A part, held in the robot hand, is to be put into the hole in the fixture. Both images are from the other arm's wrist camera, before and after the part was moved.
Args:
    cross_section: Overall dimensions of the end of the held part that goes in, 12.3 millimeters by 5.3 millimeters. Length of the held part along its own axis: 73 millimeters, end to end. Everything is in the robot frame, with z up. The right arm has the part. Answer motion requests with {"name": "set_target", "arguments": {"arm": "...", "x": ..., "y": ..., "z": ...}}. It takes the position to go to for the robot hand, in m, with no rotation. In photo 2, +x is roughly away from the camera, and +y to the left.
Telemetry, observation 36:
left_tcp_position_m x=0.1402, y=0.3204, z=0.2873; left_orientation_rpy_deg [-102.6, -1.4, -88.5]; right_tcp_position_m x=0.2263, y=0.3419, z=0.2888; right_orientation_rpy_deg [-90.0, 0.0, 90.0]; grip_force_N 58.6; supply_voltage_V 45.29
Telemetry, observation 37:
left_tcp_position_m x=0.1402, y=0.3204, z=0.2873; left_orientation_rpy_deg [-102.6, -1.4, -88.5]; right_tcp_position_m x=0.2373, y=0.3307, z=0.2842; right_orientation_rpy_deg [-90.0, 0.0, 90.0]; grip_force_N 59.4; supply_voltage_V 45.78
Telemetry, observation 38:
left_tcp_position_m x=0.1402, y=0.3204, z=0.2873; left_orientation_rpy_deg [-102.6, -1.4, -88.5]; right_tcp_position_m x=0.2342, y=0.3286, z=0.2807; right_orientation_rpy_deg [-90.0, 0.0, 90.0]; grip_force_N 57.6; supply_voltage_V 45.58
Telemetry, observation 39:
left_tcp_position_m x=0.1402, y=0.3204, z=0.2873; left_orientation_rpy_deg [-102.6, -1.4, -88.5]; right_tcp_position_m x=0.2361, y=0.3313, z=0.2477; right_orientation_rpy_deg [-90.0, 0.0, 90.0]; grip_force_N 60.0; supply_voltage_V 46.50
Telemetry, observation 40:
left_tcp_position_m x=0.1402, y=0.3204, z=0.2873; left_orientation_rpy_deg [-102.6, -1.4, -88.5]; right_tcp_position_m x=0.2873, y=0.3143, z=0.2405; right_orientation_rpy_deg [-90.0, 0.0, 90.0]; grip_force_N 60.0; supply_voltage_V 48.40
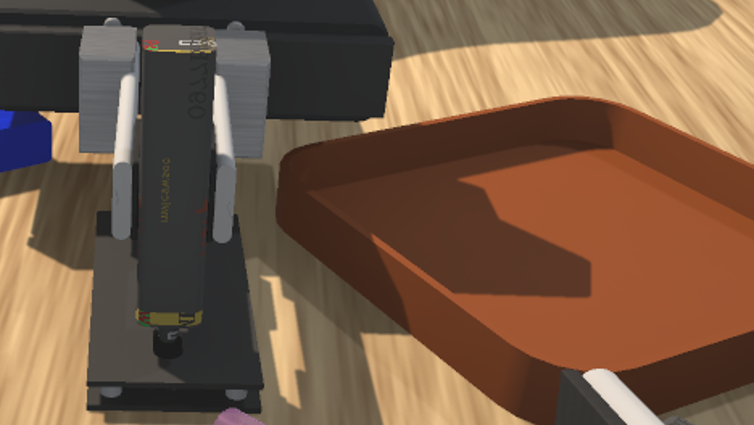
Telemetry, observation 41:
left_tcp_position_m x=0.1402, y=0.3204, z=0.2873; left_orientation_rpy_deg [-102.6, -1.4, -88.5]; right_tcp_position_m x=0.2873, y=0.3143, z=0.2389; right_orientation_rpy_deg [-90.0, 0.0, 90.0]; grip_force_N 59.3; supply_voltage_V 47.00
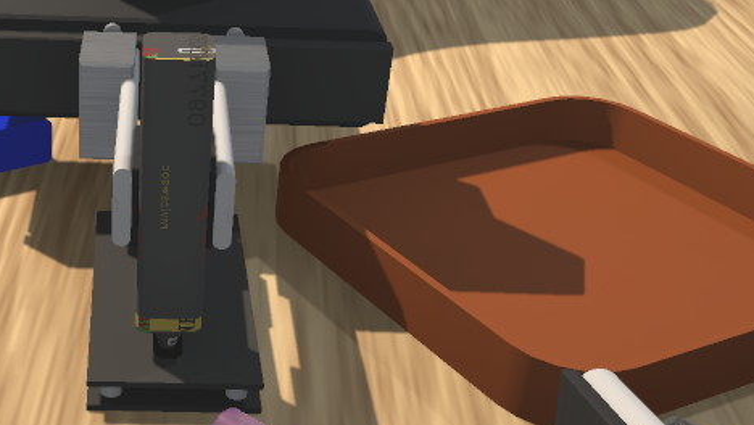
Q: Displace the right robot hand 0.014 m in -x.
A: {"name": "set_target", "arguments": {"arm": "right", "x": 0.2733, "y": 0.3143, "z": 0.2389}}
